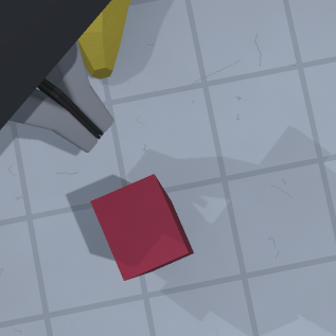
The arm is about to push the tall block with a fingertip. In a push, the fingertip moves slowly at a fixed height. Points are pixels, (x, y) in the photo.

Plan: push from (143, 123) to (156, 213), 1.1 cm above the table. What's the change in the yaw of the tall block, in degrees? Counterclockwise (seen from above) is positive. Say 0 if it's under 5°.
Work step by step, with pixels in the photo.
In the photo, it goes mostly down.
The center of mass is at (152, 232). Projected to the push's height, it's at (159, 235).
The push's line passes through the center of mass.
Pushing down, through the center of mass, slides it with almost no turn.
Answer: 0
